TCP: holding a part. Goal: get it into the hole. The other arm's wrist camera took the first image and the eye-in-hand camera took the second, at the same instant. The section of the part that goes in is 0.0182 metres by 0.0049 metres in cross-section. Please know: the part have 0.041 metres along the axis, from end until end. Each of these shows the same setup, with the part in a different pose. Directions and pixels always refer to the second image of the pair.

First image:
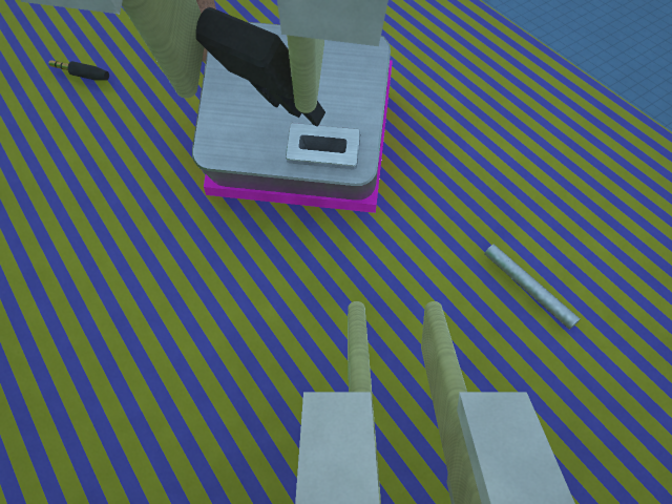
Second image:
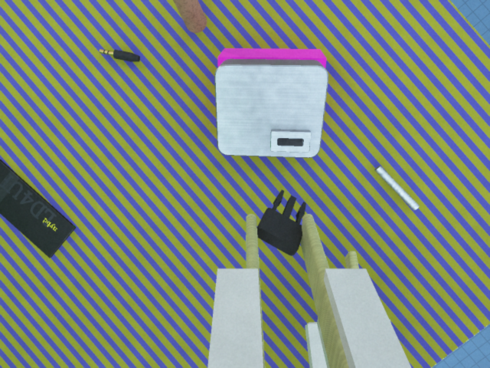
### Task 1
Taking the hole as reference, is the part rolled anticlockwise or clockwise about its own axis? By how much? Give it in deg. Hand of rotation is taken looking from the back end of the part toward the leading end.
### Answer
23° clockwise

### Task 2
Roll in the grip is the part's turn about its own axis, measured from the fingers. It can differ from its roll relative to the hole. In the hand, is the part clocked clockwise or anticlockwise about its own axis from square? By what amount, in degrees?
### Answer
23° clockwise

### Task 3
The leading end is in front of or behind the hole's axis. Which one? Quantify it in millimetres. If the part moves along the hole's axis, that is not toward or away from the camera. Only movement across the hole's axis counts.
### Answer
10.7 mm behind

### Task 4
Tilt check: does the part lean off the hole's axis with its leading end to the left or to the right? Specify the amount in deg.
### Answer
14° right
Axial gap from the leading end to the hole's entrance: 62.9 mm

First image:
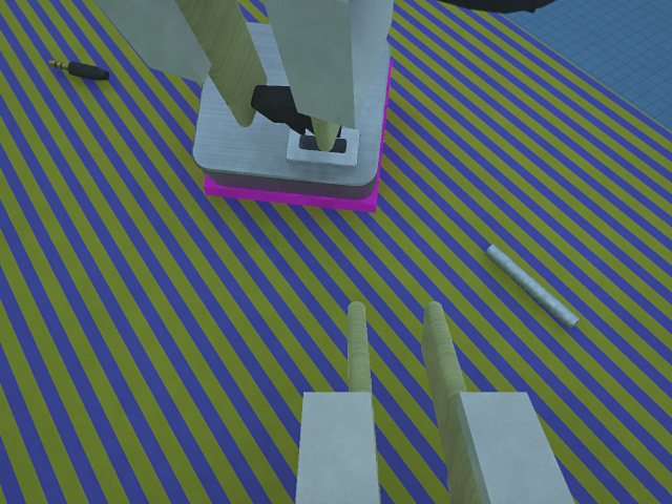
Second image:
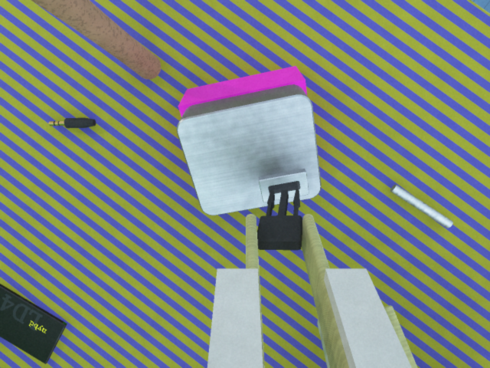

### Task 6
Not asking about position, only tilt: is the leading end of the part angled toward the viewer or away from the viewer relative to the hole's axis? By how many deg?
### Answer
6° toward

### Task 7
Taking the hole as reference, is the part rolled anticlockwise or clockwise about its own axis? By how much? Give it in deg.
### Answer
2° clockwise

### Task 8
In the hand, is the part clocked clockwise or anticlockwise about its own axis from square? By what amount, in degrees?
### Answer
11° anticlockwise

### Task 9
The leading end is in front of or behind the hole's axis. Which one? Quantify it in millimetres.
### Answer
2.2 mm in front

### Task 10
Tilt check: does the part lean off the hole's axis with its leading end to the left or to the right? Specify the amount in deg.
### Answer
12° right
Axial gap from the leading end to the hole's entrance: 9.8 mm

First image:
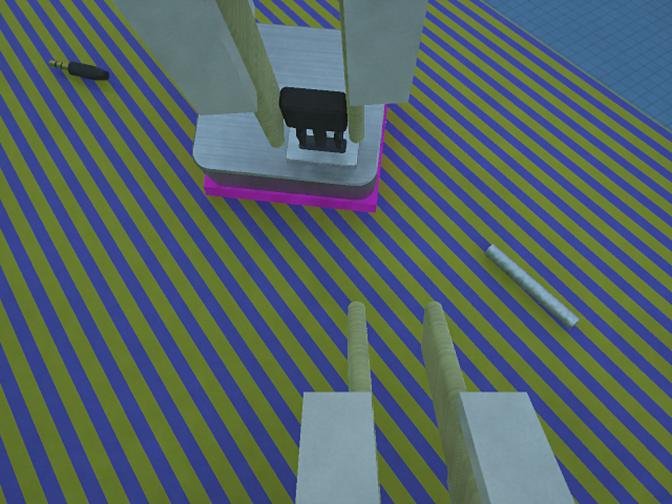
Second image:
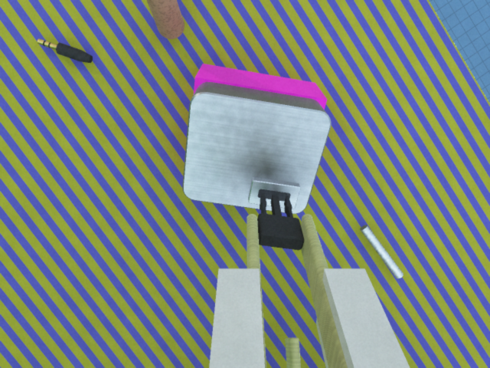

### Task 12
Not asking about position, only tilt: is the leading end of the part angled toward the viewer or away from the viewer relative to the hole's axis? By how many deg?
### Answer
0°

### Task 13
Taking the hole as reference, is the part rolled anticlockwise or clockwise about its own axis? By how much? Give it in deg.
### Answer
0°

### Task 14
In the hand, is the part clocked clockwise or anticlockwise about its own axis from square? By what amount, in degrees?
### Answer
9° clockwise

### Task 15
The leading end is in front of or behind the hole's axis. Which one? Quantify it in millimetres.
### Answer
0.1 mm behind

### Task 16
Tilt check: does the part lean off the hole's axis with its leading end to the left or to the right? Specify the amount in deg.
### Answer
0°
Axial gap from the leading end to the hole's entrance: 3.1 mm

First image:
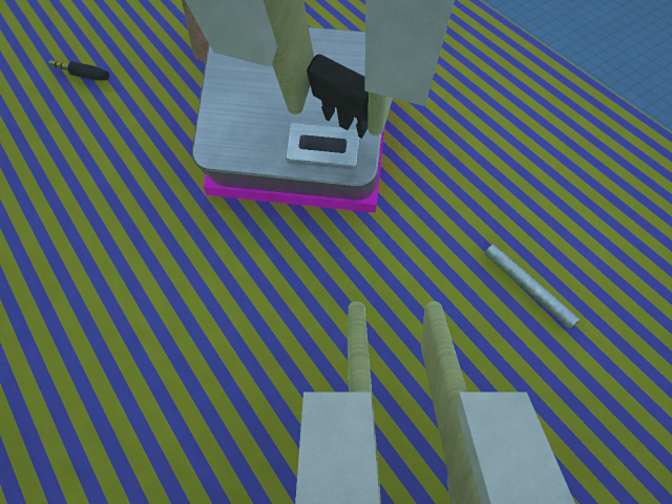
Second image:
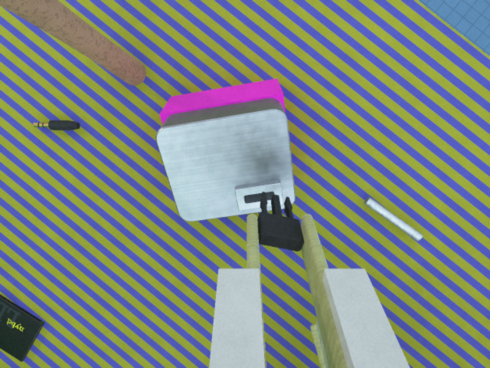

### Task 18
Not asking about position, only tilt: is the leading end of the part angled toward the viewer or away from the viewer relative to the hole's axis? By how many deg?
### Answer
1° toward

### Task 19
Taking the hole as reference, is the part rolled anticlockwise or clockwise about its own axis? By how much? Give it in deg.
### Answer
23° clockwise

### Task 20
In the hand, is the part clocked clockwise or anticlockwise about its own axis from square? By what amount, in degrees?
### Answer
13° clockwise

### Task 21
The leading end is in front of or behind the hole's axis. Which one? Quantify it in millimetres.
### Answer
5.5 mm in front

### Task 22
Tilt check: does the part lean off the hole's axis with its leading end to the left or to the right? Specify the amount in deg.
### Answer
1° right
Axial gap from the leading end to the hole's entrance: 11.5 mm

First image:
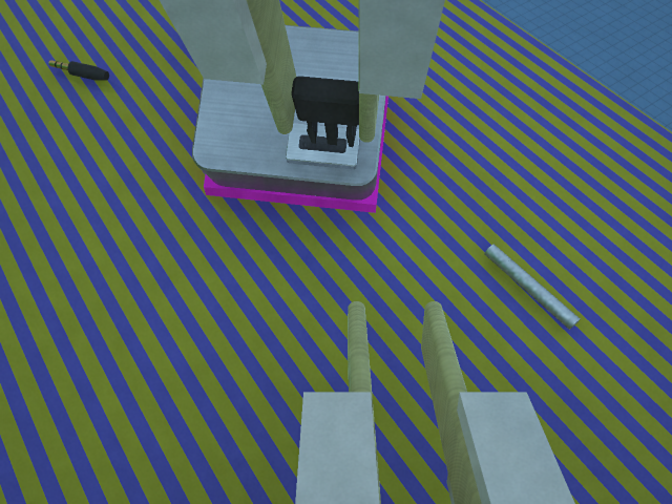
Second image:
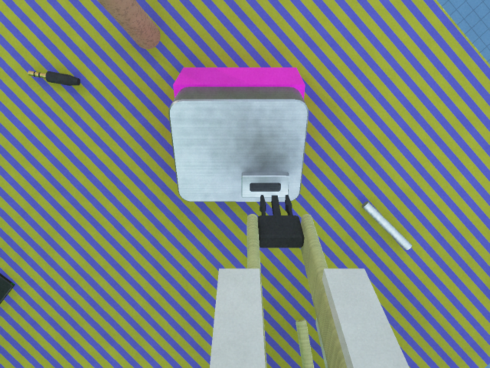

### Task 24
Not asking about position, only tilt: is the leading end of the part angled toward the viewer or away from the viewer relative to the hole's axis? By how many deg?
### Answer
3° away

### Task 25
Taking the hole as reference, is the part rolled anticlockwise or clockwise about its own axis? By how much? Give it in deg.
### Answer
0°

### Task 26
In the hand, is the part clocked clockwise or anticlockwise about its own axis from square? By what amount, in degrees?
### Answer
0°

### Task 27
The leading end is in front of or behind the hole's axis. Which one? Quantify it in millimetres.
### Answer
1.9 mm behind

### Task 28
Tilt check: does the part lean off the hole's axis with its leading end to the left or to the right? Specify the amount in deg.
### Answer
1° left
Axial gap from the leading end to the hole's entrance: 10.5 mm

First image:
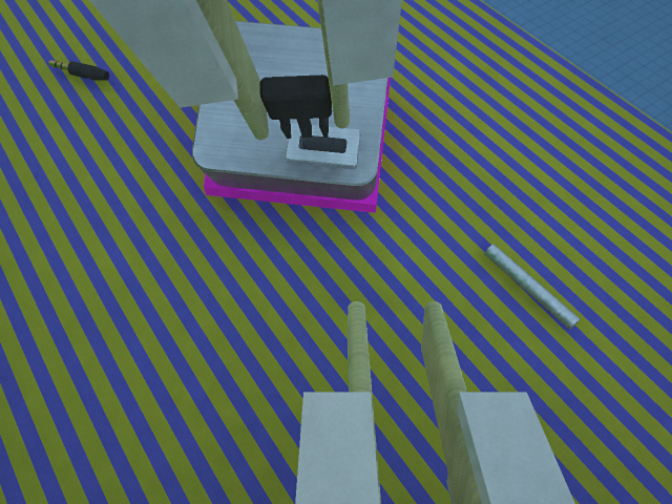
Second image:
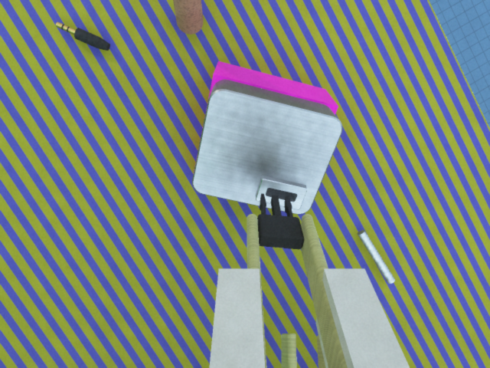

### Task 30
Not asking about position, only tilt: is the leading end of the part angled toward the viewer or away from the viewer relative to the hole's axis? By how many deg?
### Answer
0°

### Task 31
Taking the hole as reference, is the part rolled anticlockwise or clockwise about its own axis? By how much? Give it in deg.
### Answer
8° anticlockwise

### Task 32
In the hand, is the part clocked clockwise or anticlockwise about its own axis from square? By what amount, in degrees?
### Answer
6° clockwise

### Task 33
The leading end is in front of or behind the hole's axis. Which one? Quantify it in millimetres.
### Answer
3.7 mm in front

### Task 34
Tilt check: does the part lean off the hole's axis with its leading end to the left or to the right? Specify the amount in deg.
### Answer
0°
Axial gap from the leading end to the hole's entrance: 8.6 mm
